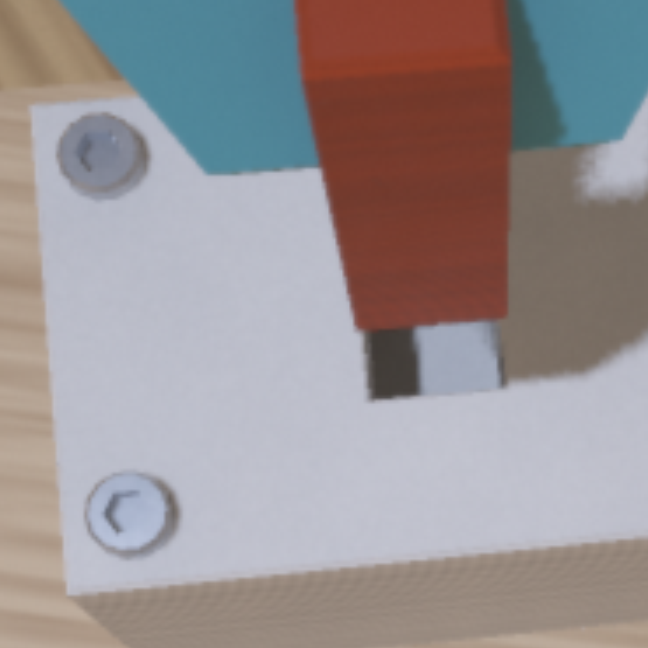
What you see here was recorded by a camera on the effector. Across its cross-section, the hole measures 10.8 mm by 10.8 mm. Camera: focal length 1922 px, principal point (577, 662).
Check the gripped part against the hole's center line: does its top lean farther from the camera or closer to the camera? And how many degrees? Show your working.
If it were straight, the gripped part would be seen about 21° from end-on
It's seen about 21° from end-on
Its top leans 21 - 21 = 0°
Answer: 0°

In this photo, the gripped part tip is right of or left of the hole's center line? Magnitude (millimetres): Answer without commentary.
0.0 mm

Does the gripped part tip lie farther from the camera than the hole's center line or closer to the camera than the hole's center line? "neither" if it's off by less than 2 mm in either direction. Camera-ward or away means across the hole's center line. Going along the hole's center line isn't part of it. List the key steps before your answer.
Bottom at (425, 257), hole at (431, 327)
Gap along the axis ≈ 24.7 mm
Pushed straight in, it lands at (436, 370)
Its miss has a component of 43.3 px closer to the camera
Scale that way ≈ 12.25 px/mm
Offset = 43.3 / 12.25 = 3.5 mm
Answer: Closer

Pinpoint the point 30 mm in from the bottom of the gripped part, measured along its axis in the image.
(404, 43)

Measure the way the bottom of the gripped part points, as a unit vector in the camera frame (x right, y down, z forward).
[-0.04, 0.15, 0.99]

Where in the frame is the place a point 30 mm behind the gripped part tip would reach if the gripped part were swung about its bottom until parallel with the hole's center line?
(404, 43)
